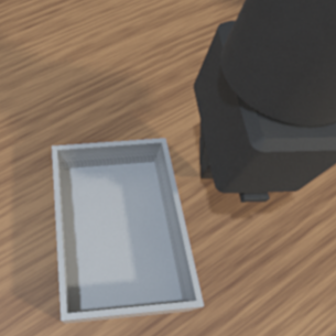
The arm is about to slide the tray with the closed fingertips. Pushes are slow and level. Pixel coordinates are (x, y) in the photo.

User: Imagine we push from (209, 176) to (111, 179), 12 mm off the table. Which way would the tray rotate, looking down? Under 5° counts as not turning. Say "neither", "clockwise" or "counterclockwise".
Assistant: counterclockwise
